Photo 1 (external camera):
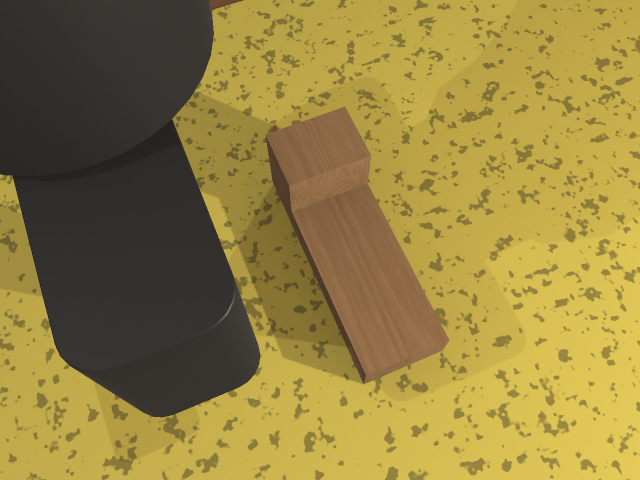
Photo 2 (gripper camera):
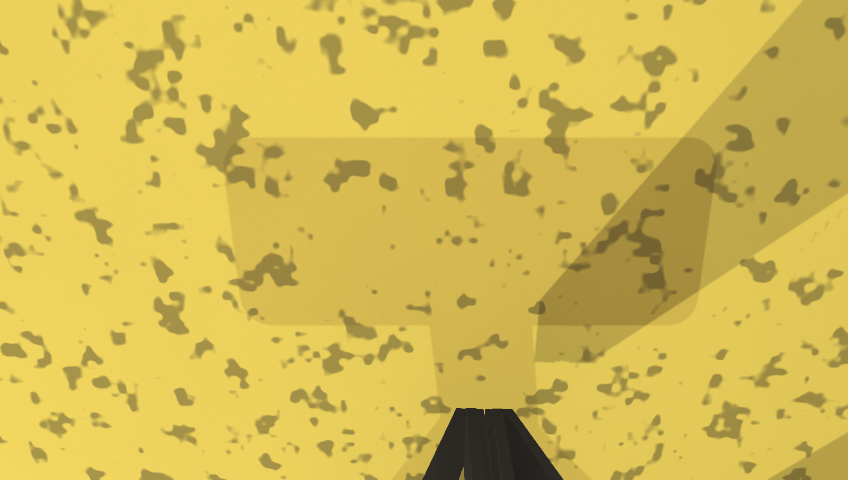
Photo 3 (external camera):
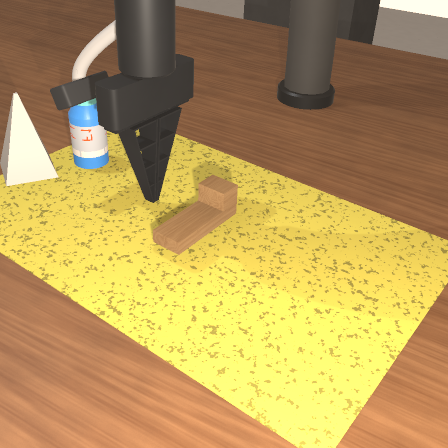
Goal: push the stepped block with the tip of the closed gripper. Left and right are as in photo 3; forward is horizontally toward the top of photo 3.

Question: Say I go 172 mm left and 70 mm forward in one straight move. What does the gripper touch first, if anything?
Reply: The pyramid
